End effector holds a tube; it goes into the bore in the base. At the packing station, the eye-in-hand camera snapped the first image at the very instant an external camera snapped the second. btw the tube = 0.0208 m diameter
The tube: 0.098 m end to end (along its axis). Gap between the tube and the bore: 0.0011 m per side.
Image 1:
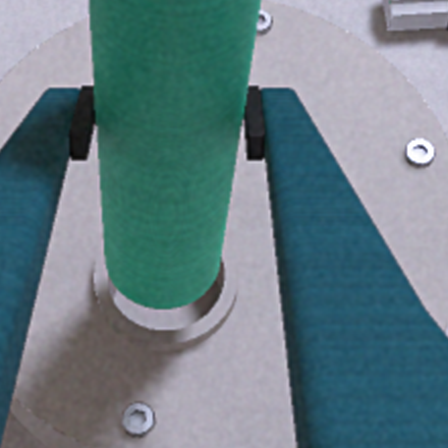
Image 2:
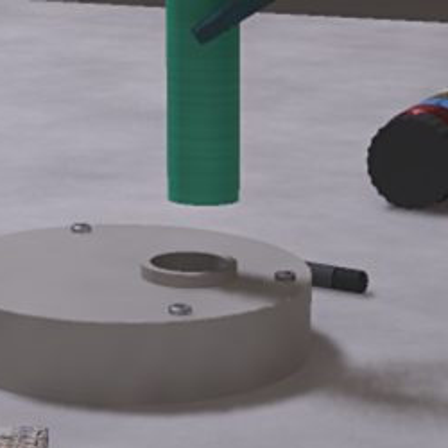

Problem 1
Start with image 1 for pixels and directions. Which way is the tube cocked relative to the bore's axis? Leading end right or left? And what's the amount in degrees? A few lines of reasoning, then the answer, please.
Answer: Leading end at (162, 254)
50 mm back along its center line: (169, 110)
If it were straight, that would be at (151, 110)
The difference has a component of 17.9 px right
At about 7.13 px/mm, that's 17.9 / 7.13 = 2.5 mm
Its upper end leans asin(2.5 / 50) = 3° that way, so its leading end points left
Answer: Left, 3 degrees
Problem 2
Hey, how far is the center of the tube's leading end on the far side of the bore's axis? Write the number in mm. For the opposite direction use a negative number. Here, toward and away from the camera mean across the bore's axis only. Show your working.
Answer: Image 1: leading end at (162, 254), bore at (166, 274)
Image 2: leading end at (203, 199), bore at (189, 261)
Let g be the gap along the axis, d the offset away from image 1's camera, and s the offset to the right in image 1
s ≈ -0.4 mm
In image 1 it looks 3.5 mm out along the axis: 0.39 g + 0.92 d = 3.5
In image 2 it looks 18.0 mm out along the axis: 0.97 g - 0.05 d + 0.26 s = 18.0
Solving: g = 18.5 mm, d = -4.0 mm
Answer: -4.0
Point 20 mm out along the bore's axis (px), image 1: (163, 230)
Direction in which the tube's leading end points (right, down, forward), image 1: [-0.05, 0.51, 0.86]
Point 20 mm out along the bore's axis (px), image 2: (189, 194)
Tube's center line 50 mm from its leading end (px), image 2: (203, 22)
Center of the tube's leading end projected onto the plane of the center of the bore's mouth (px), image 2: (203, 261)
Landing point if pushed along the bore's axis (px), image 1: (165, 293)
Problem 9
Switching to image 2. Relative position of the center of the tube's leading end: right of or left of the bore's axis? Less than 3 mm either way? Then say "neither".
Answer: Right
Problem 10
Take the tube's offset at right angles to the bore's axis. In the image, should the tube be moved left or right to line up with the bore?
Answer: Left
